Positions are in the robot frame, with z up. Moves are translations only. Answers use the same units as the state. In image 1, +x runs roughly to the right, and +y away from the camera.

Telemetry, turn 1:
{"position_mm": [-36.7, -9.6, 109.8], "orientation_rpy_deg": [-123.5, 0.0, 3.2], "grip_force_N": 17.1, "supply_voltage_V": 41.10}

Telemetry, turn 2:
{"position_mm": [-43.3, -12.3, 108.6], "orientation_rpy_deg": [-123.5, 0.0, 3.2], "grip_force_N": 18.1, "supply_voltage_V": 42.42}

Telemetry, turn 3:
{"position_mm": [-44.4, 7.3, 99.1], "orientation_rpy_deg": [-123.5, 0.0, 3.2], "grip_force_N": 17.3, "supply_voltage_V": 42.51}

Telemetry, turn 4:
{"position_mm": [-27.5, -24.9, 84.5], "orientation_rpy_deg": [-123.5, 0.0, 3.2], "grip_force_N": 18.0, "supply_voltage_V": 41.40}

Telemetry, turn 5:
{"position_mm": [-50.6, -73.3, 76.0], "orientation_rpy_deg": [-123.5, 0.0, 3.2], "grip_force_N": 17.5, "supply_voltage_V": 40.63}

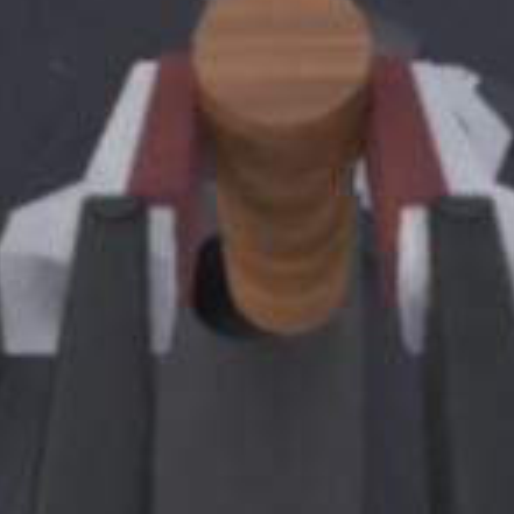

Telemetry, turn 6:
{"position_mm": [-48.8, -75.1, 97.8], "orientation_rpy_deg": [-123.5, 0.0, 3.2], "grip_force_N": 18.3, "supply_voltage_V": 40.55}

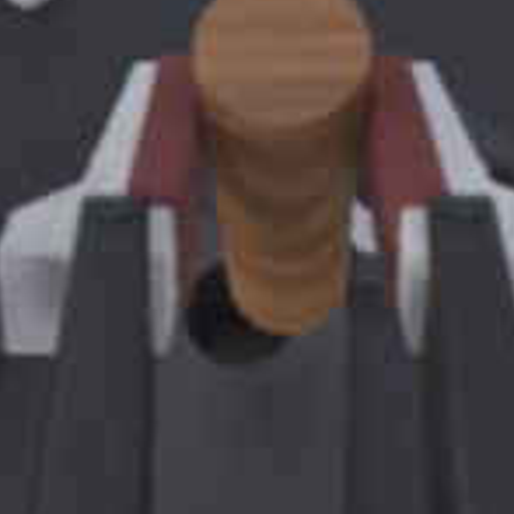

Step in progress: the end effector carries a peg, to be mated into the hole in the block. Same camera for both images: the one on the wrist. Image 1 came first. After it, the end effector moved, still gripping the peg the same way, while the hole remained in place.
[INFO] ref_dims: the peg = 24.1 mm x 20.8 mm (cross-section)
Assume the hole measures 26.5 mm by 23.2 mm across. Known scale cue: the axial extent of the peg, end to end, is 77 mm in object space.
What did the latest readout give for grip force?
18.3 N
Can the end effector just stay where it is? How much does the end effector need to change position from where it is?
[0.0, 0.0, 0.0]
